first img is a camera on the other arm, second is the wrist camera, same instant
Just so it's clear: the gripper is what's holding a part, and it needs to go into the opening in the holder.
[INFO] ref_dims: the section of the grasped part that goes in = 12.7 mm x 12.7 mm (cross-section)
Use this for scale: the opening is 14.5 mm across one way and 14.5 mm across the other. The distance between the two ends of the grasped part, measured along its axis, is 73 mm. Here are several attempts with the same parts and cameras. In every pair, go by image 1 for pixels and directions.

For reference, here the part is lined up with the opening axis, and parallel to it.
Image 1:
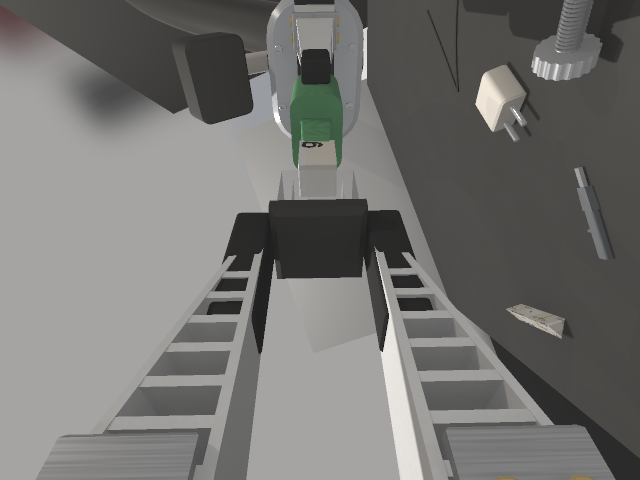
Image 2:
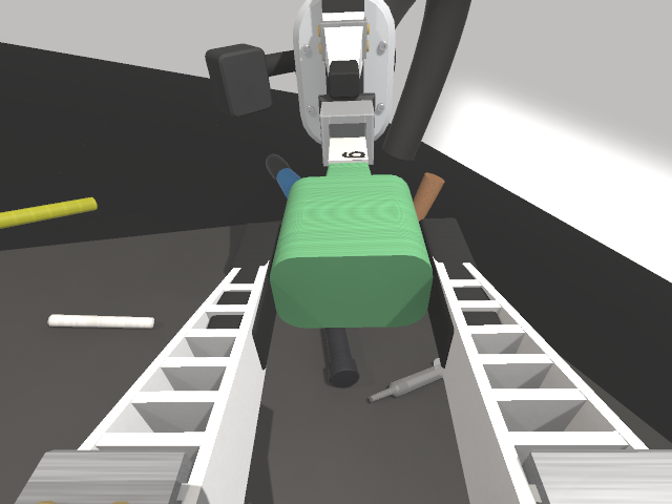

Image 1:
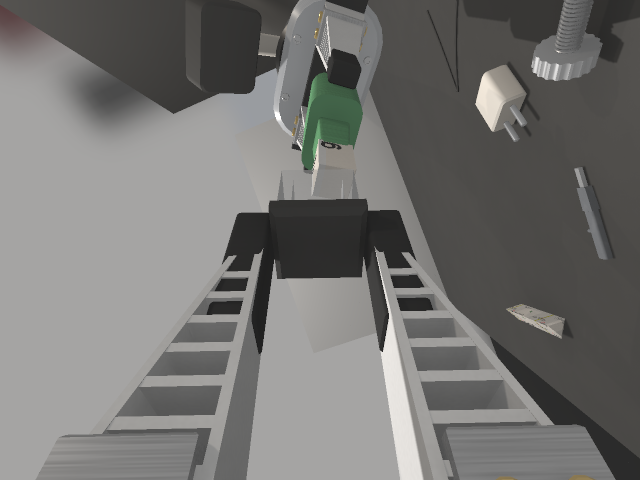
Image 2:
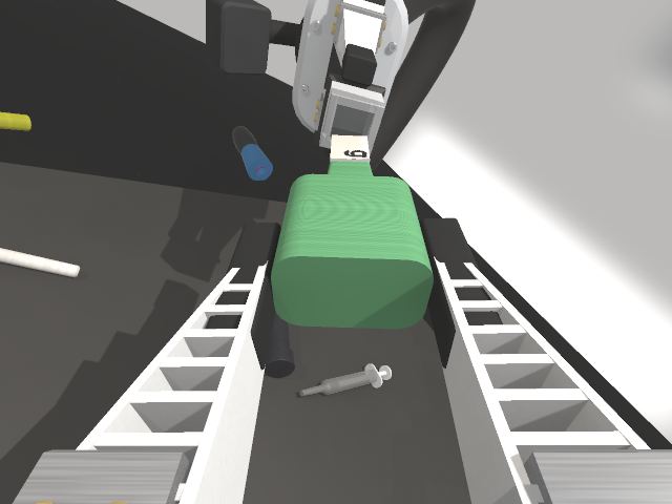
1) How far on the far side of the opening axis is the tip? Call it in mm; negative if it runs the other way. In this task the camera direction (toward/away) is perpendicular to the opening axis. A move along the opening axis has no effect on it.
0.5

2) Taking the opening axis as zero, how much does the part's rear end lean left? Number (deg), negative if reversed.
-0.9

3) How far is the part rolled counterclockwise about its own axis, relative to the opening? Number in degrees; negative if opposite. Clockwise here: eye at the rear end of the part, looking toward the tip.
12.0
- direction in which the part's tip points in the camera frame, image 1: [0.00, 0.63, -0.78]

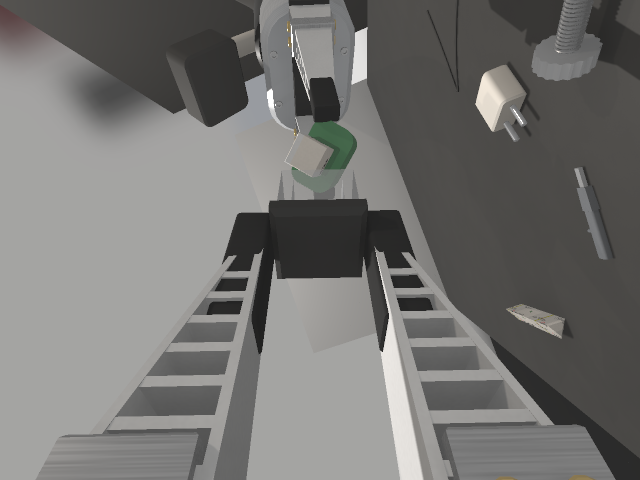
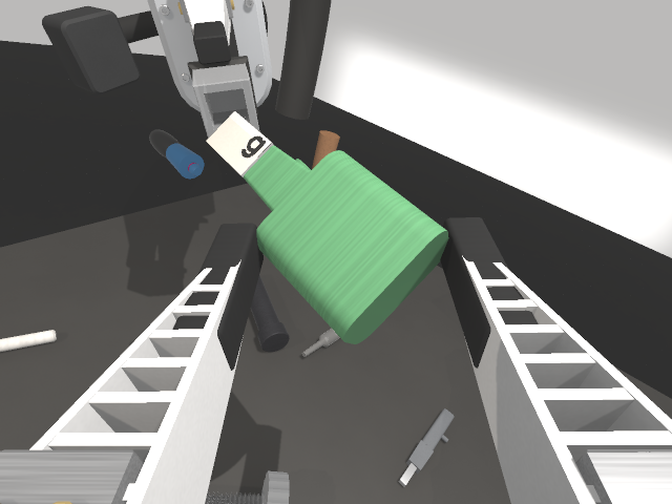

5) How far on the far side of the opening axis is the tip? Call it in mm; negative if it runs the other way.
0.2

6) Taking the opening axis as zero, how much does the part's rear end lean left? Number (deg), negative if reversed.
-10.7

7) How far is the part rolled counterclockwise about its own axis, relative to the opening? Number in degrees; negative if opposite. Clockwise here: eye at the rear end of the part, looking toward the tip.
27.4
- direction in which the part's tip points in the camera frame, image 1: [-0.16, 0.22, -0.96]

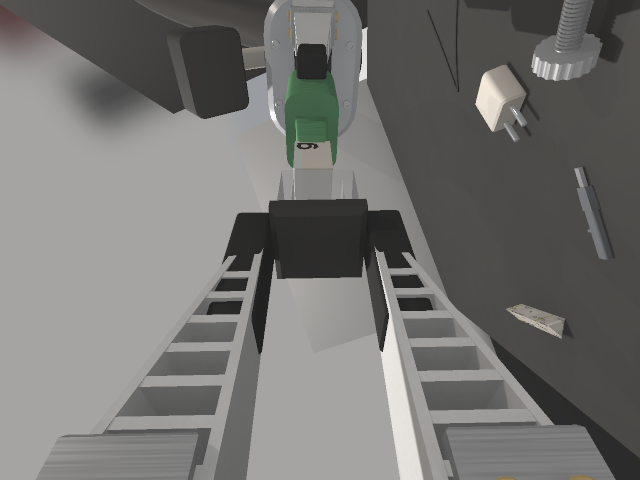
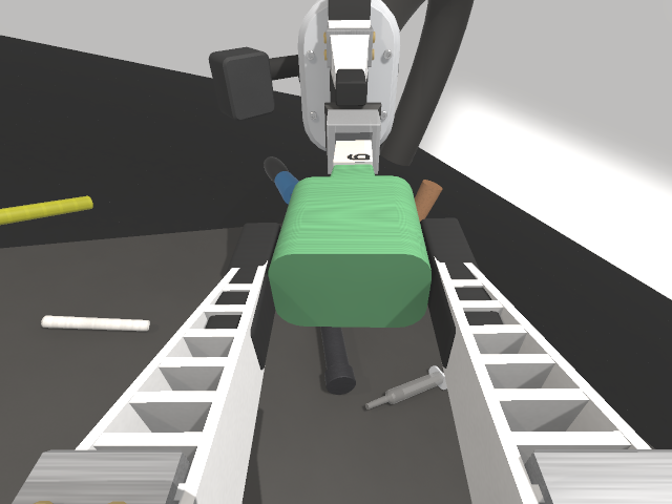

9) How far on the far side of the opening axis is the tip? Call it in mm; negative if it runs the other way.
0.0

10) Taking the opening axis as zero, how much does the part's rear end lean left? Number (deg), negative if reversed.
0.8

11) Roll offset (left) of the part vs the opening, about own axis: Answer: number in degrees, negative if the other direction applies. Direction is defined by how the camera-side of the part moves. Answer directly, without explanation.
-1.7
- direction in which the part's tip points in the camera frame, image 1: [0.03, 0.65, -0.76]

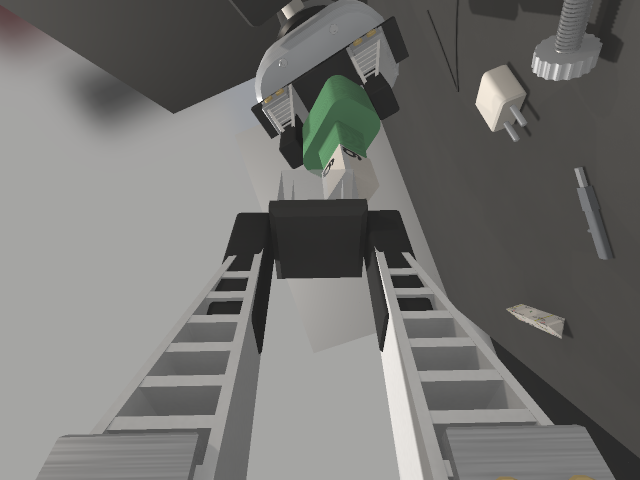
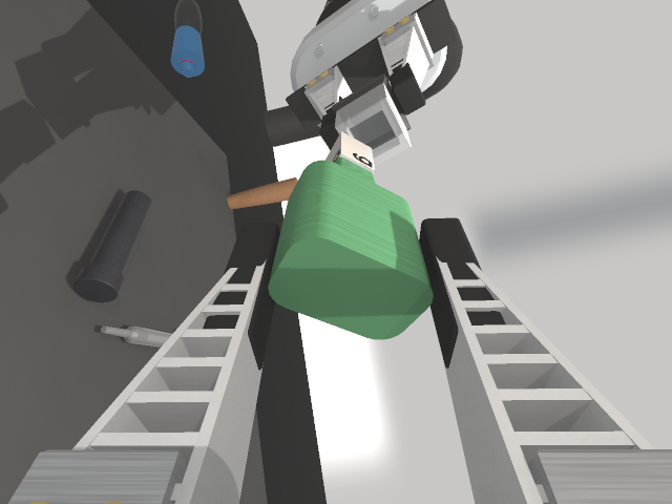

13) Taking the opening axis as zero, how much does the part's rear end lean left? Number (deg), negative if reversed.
1.8

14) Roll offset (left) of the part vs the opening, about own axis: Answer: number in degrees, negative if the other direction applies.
-29.6
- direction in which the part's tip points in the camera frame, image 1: [0.05, 0.63, -0.78]
